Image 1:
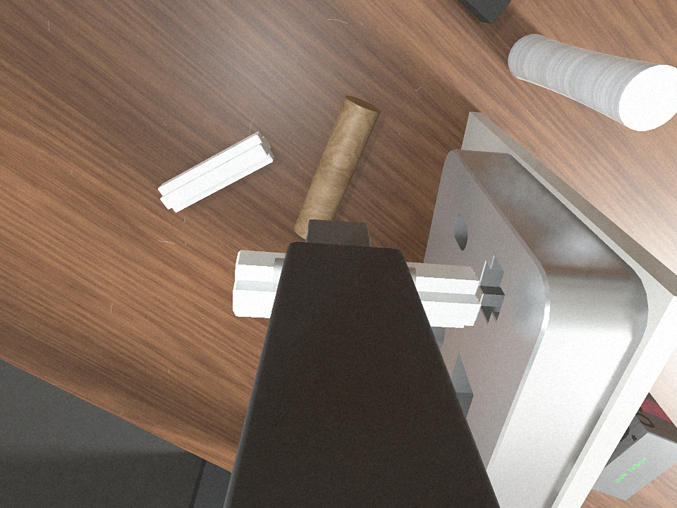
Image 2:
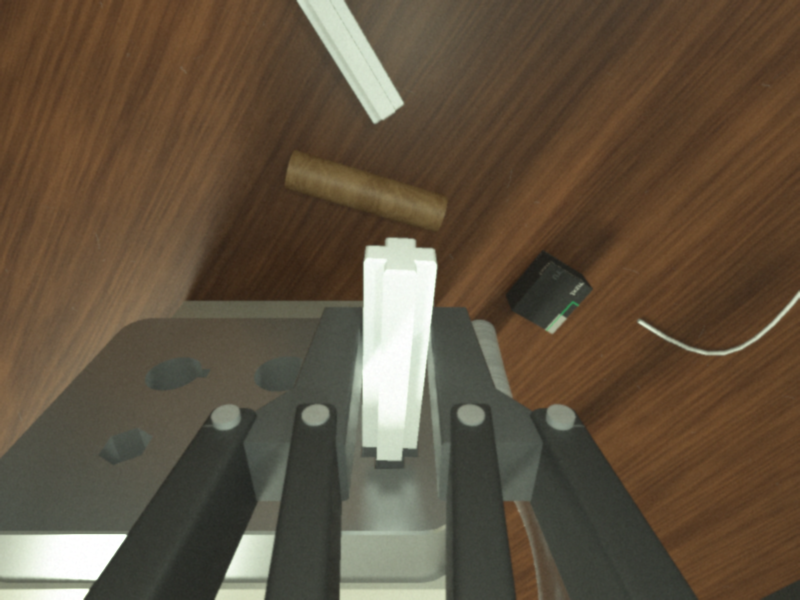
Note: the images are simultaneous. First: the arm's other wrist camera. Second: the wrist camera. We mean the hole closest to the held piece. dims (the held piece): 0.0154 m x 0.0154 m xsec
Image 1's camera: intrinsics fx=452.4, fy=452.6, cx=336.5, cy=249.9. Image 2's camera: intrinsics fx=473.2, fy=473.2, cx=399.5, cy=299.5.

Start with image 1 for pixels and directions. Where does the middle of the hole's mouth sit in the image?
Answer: [490, 290]
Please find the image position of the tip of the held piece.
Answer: [468, 297]
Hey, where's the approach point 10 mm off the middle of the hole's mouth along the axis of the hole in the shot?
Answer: [455, 287]
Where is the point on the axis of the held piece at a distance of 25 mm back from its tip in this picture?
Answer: [378, 291]
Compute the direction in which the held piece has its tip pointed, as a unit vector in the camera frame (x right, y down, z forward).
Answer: [0.99, 0.07, 0.14]
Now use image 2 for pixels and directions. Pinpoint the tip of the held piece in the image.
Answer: [389, 439]
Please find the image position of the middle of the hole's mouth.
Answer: [390, 445]
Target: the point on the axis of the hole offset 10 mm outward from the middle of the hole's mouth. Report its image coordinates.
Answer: [389, 421]
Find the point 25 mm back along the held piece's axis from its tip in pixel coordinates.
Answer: [393, 376]
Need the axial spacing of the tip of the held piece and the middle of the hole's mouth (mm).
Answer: 7.2
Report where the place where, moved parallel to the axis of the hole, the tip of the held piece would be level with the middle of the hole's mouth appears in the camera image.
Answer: [389, 456]
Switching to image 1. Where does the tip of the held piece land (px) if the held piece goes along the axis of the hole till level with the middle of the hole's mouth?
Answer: [495, 299]
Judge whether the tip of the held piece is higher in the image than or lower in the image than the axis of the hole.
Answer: lower
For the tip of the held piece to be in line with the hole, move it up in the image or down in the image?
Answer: up
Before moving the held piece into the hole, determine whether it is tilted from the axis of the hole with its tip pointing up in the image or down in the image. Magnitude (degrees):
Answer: 0.2 degrees up
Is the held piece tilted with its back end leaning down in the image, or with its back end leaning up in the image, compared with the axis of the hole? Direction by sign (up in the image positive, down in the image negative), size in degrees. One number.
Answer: -0.2
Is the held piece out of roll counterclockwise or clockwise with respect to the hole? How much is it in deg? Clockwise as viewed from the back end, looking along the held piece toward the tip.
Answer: 0.0 degrees
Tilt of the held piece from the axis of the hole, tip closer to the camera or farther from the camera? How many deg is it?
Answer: 5.7 degrees farther
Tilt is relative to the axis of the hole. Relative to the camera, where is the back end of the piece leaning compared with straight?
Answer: Toward the camera
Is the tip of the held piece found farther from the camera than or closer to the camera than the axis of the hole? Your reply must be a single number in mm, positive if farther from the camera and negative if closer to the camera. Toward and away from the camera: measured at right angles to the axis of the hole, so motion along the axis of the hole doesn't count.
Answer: -3.6
